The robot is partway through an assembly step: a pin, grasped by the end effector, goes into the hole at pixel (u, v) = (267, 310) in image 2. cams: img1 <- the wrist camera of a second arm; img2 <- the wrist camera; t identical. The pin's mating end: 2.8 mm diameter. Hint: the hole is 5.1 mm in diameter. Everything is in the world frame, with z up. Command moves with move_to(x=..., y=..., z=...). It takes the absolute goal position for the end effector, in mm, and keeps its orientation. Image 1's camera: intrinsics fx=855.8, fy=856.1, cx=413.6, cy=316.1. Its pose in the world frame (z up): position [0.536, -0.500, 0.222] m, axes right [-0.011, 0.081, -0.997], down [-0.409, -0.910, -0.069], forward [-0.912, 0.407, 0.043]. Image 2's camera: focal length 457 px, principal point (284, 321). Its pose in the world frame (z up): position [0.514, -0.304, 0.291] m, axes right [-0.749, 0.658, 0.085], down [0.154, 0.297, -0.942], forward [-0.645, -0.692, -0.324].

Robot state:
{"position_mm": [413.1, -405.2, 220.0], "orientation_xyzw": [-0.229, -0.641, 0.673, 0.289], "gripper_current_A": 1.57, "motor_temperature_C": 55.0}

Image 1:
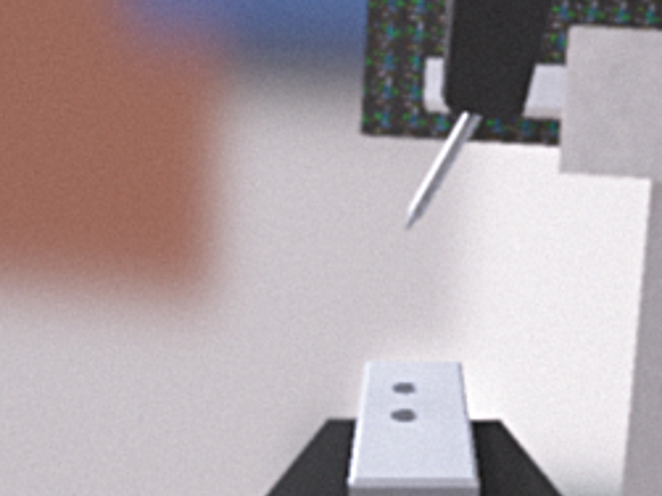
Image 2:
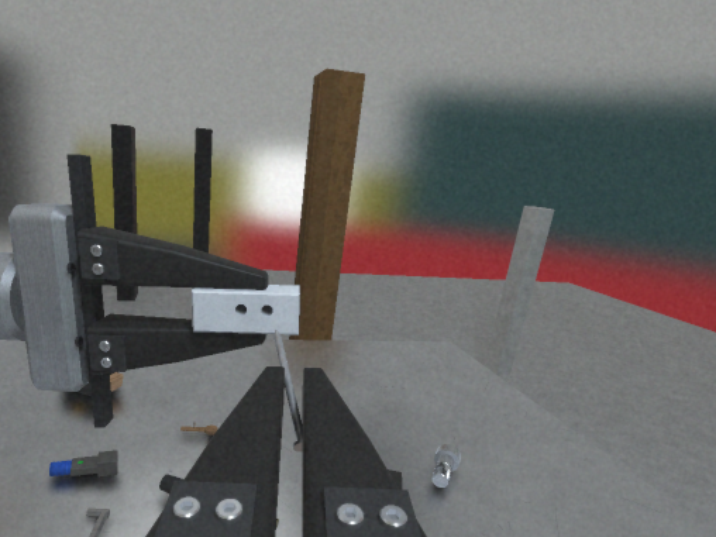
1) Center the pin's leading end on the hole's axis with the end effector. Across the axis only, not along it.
move_to(x=416.8, y=-408.7, z=219.6)
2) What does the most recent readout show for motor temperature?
55.0 C
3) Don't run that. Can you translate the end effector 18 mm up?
move_to(x=413.1, y=-405.2, z=238.0)
